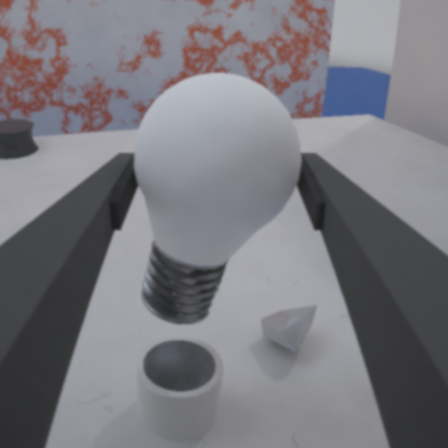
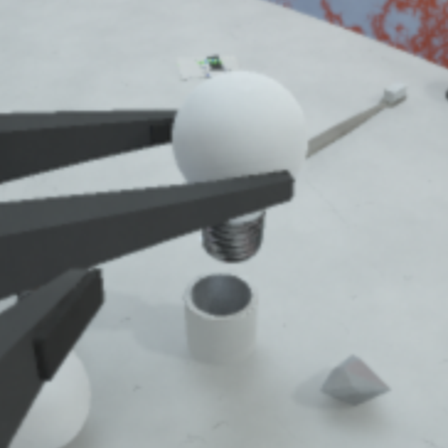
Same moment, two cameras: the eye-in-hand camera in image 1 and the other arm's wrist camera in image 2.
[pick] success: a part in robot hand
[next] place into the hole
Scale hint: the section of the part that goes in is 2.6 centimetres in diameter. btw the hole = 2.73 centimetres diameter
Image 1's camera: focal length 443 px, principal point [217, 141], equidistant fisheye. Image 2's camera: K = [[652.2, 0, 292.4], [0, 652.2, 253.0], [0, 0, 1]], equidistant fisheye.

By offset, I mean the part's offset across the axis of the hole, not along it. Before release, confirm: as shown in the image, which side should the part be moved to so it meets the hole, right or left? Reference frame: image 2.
Left

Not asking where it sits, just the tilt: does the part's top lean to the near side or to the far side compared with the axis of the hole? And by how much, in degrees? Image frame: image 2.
11° to the near side

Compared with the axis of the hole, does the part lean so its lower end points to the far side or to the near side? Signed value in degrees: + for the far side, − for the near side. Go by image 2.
11

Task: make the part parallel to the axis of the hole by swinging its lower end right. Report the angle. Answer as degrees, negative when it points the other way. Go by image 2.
2

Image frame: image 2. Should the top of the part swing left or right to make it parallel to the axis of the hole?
Left

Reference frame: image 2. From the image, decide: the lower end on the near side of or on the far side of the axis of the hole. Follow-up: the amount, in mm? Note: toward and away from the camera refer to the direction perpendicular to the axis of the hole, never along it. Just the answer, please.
4 mm to the far side

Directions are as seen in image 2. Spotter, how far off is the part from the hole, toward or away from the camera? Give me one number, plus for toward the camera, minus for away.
-4 mm

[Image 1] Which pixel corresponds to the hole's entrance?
[179, 364]

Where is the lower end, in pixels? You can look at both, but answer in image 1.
[176, 301]

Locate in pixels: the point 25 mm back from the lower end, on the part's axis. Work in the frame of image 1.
[192, 243]

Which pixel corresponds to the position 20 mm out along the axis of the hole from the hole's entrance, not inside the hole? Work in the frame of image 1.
[180, 326]

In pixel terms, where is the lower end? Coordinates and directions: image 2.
[231, 241]

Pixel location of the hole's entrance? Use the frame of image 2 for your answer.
[221, 294]

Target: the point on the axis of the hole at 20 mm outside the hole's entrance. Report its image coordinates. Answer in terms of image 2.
[220, 259]

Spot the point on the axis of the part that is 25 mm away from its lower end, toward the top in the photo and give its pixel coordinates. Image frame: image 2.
[234, 199]

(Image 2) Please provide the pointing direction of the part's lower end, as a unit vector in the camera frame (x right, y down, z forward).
[-0.12, 0.64, 0.76]

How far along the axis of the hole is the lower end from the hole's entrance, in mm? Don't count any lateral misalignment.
27 mm

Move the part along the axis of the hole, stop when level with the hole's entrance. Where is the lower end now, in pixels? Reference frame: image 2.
[231, 288]

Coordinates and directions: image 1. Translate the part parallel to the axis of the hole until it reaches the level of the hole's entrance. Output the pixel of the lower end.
[174, 354]

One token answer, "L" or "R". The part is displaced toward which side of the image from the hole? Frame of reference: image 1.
L
